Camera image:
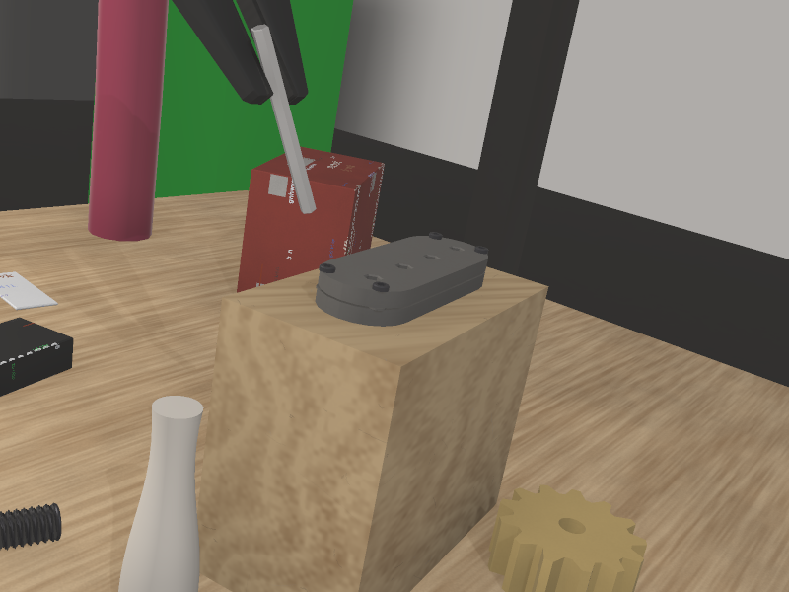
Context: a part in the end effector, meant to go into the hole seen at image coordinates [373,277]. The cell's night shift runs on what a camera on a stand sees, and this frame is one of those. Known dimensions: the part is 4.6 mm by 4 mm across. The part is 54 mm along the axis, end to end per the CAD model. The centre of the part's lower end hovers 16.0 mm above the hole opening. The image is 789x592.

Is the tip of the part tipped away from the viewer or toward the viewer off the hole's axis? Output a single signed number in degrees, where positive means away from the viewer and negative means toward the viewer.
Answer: +18
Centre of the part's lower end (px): [308, 210]
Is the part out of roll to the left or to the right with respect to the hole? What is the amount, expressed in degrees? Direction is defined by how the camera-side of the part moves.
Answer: Unclear from this view: probably between 32° left and 2° left. I'd look again from closer, or from another side.
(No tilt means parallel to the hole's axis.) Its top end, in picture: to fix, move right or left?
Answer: right
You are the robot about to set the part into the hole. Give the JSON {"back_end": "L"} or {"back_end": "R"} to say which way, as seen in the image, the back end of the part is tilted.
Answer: {"back_end": "L"}
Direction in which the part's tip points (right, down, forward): [0.17, 0.79, 0.58]
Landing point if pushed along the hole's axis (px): [301, 263]
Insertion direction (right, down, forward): [-0.17, 0.93, 0.31]
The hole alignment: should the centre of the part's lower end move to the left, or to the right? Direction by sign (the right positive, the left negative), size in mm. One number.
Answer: +21.5
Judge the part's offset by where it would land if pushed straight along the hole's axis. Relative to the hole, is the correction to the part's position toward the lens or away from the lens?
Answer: Toward the lens
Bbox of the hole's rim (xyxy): [365, 274, 380, 280]
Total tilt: 26°
